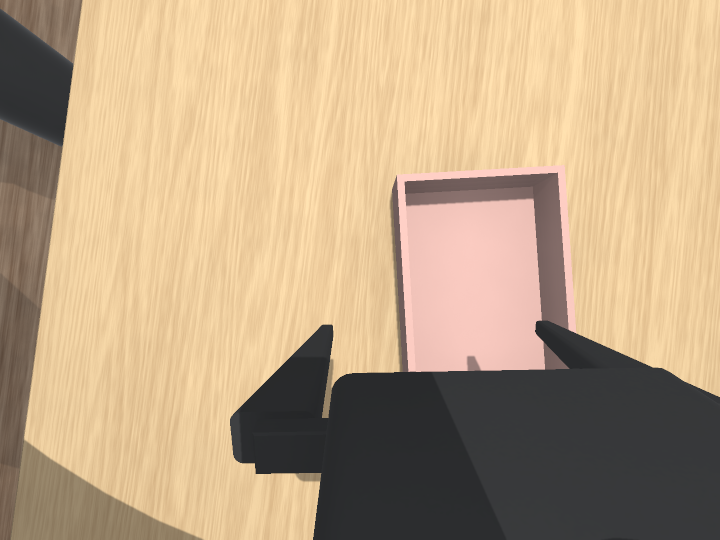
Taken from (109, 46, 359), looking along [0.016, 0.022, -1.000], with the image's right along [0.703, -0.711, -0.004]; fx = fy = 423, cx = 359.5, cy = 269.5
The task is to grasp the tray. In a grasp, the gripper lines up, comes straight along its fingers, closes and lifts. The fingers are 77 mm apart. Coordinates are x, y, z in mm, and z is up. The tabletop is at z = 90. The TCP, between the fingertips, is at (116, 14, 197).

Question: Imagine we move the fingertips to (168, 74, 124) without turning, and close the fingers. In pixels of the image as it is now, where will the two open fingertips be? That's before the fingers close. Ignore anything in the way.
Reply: (331, 172) and (469, 169)

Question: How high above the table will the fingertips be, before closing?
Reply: 34 mm

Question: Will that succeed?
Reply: No.

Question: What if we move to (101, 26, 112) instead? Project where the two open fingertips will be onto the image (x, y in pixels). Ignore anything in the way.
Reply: (309, 317) and (442, 314)

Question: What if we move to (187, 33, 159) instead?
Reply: (414, 187) and (576, 183)

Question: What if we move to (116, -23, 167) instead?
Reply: (395, 380) and (566, 377)
